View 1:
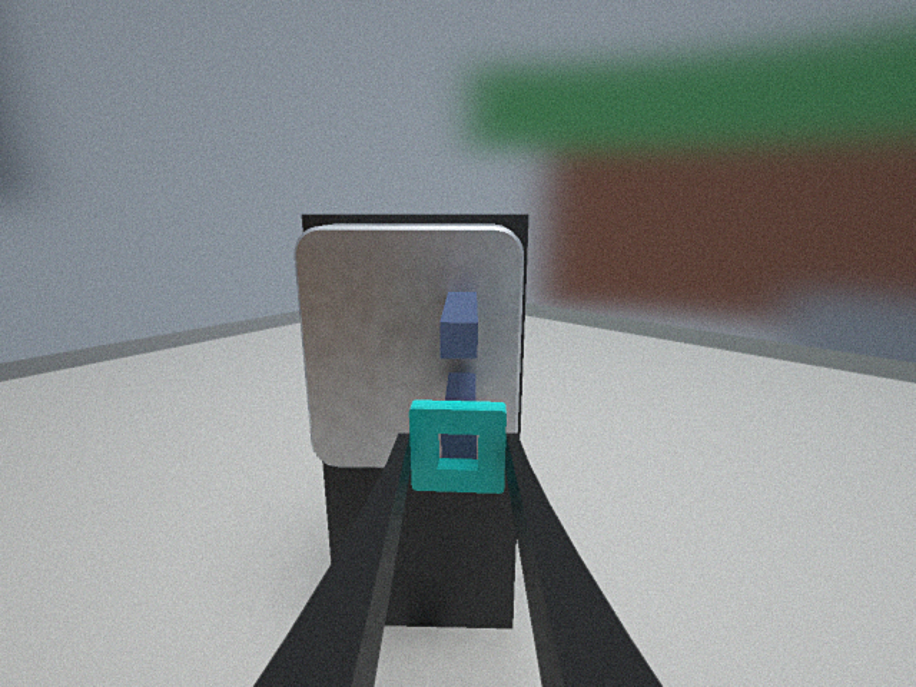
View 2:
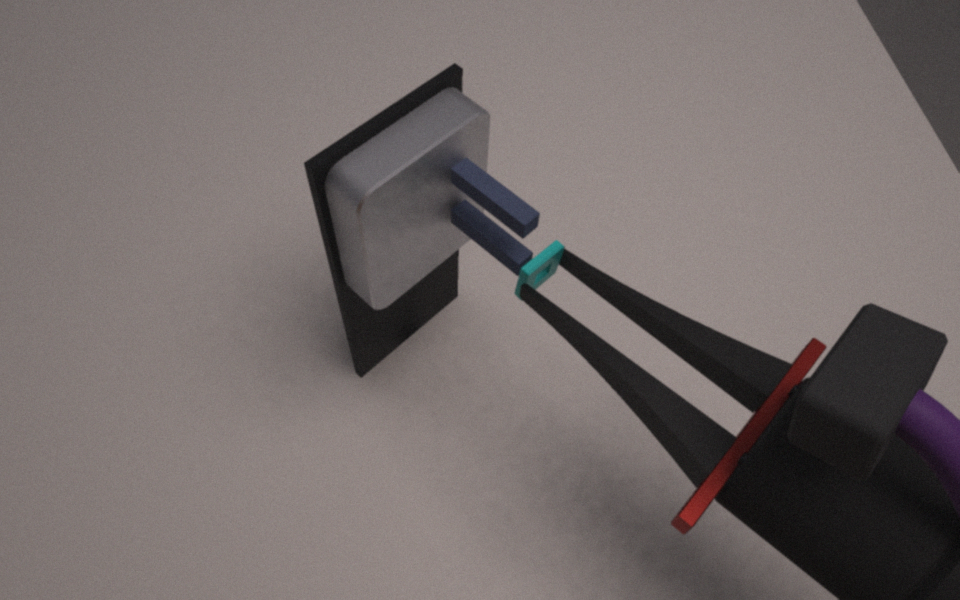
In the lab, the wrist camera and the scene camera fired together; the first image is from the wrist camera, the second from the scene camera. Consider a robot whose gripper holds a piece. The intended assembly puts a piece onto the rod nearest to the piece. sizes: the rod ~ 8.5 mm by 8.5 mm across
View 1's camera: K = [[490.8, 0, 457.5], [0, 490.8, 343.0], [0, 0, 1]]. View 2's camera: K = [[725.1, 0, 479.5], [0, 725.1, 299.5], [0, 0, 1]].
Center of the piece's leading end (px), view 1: (458, 441)
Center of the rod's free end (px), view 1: (458, 443)
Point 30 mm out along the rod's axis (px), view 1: (454, 522)
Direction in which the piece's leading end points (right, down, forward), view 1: [0.06, -0.34, 0.94]
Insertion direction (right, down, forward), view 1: [0.03, -0.27, 0.96]
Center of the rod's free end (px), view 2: (525, 264)
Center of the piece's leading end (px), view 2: (534, 267)
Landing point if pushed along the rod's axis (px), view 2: (526, 260)
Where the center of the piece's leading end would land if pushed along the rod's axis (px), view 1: (459, 432)
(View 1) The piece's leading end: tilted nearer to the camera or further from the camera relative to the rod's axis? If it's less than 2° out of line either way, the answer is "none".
Nearer
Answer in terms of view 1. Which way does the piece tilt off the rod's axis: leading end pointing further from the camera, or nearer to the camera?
Nearer
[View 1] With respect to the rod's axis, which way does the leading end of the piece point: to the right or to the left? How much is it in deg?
2° right
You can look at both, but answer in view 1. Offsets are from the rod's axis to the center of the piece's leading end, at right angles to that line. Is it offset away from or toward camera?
Toward
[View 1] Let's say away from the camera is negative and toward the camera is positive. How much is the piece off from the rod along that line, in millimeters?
+3 mm
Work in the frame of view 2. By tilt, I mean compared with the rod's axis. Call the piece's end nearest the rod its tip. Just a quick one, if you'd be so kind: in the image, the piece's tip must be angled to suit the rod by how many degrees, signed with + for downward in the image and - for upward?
+4°
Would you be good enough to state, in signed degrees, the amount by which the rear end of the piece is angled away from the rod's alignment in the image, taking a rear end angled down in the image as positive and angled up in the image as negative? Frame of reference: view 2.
+4°
